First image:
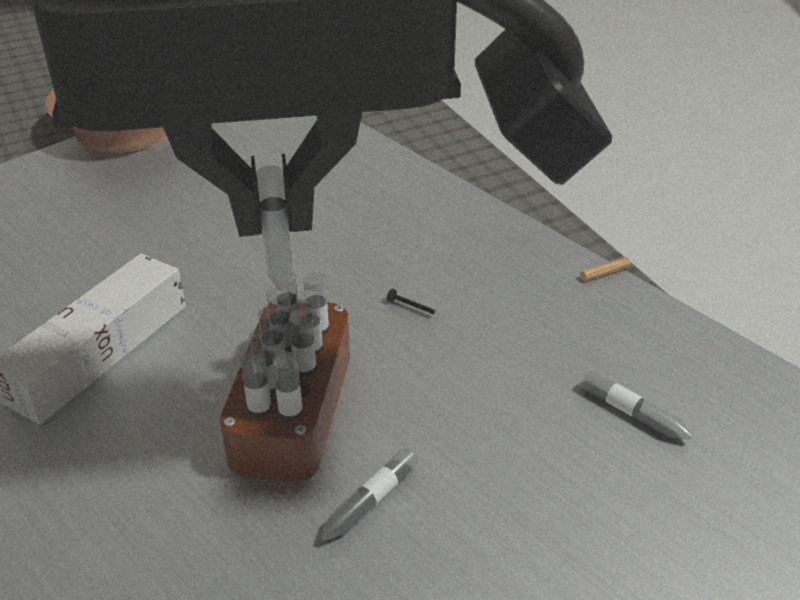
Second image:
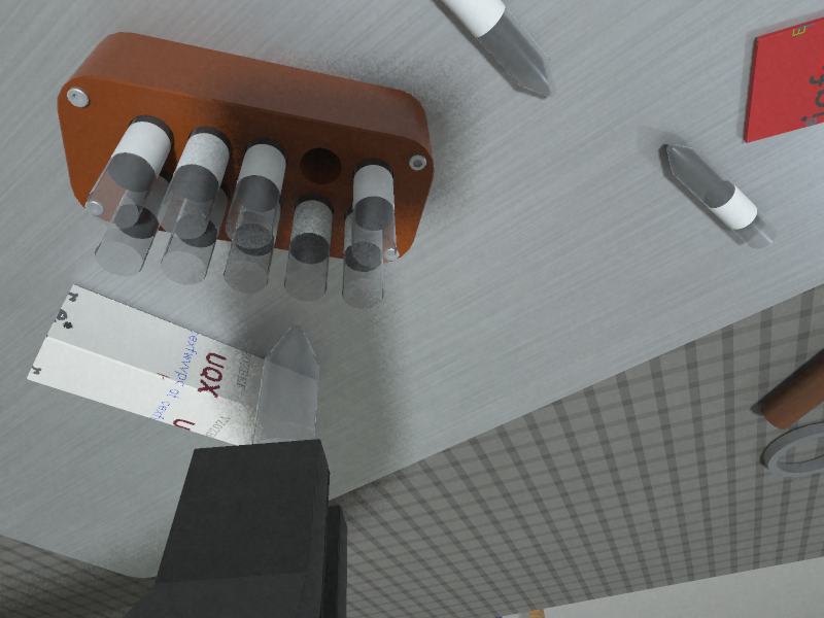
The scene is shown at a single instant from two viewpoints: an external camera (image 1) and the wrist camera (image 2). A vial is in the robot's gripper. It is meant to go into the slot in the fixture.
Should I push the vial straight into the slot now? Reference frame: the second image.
No. Move the vial 1 mm to the right and 3 mm toward the viewer. Then guide it straight in.
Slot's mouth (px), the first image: (298, 389)
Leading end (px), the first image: (281, 290)
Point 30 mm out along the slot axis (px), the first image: (293, 338)
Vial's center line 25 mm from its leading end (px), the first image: (276, 239)
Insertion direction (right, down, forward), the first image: [0.00, 0.77, 0.63]
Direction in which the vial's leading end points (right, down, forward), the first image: [0.00, 0.77, 0.63]
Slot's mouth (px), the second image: (320, 166)
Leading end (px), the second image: (296, 329)
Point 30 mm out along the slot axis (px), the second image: (313, 239)
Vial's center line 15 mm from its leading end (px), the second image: (288, 392)
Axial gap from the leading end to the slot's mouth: 54 mm
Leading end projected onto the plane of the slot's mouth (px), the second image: (314, 175)
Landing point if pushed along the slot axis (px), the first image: (291, 387)
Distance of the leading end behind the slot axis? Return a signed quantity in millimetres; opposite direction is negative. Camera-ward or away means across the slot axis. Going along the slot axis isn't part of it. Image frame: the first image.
2
